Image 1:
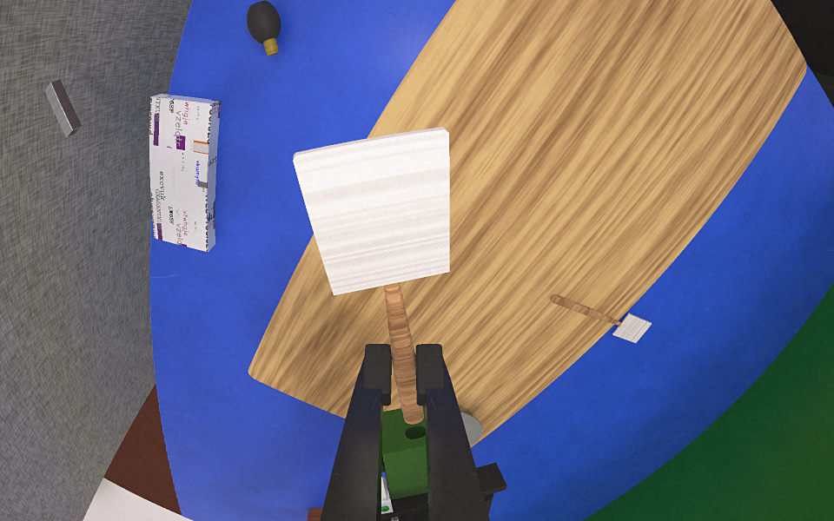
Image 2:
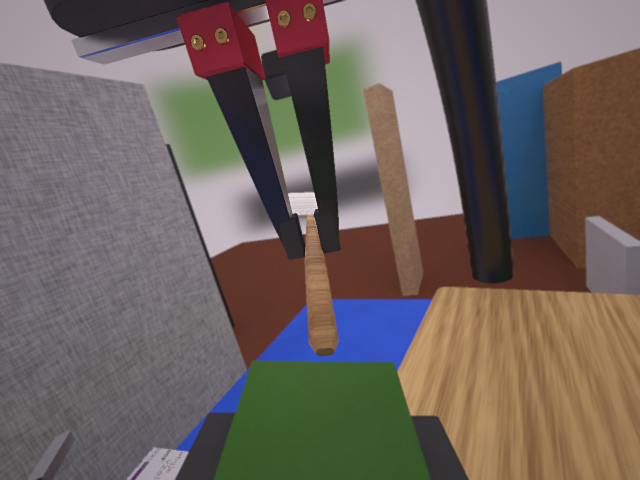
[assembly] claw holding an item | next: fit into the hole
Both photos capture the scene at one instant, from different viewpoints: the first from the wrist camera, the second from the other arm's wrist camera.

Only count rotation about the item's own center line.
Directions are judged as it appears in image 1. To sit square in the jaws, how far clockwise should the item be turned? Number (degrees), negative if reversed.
+11.6
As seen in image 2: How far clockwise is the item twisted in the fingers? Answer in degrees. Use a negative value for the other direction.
+11.6
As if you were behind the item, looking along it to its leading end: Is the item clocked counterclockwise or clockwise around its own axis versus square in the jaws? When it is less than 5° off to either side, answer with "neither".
counterclockwise
